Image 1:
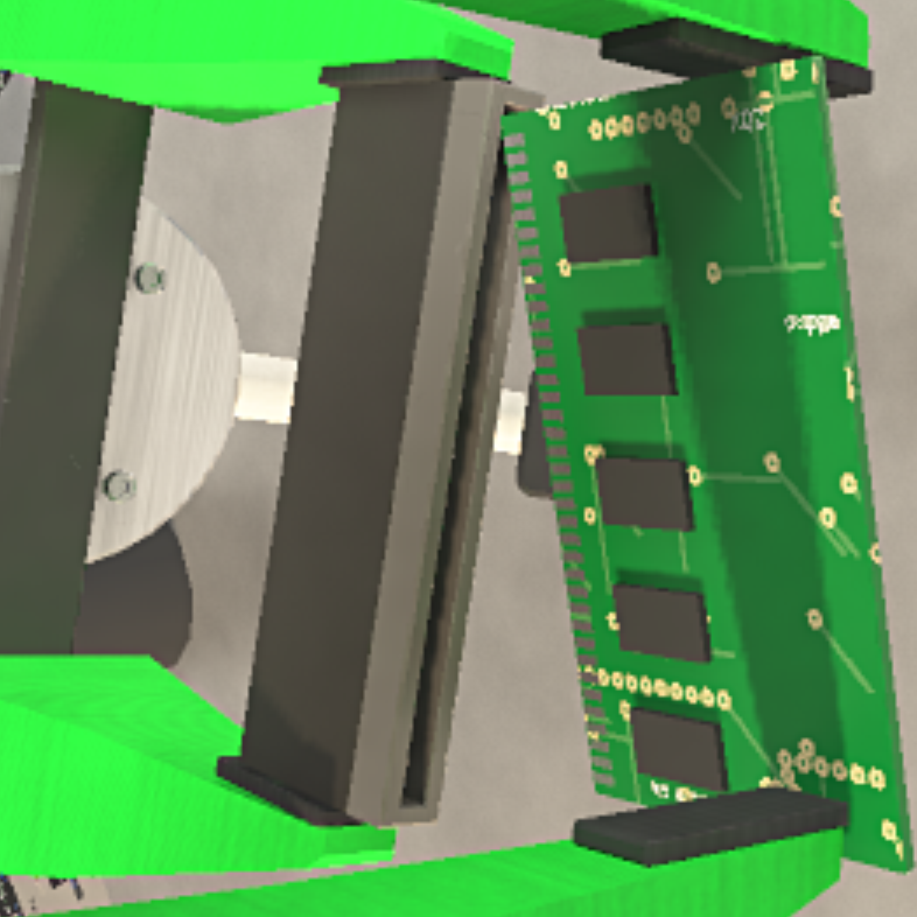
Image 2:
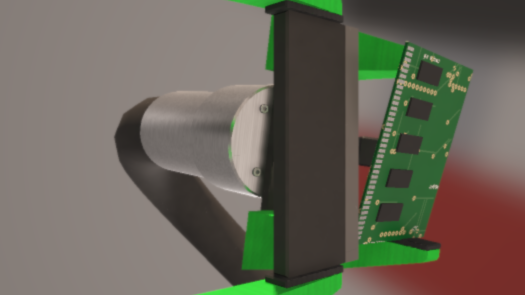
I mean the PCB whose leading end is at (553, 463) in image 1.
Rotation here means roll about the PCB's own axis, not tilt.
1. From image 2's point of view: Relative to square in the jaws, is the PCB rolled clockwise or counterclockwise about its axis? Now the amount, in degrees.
Clockwise, 12°
